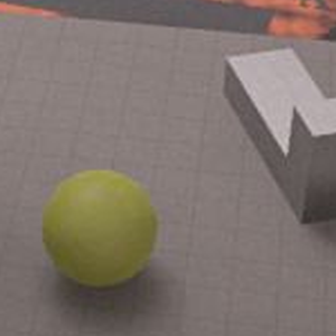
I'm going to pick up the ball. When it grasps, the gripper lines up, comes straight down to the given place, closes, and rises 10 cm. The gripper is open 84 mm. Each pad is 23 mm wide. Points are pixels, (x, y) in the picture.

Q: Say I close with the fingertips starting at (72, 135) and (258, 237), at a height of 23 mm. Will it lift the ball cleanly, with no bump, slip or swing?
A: No
